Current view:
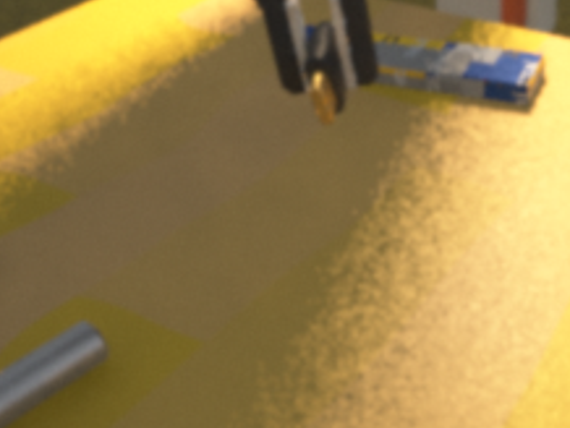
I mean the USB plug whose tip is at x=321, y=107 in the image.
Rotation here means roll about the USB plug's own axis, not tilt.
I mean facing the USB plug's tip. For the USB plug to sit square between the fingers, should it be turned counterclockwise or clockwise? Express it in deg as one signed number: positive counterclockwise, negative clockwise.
-8
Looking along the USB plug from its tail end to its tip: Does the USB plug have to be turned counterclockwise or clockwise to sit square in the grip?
Counterclockwise
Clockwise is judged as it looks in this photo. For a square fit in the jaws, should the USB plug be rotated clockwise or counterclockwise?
Clockwise
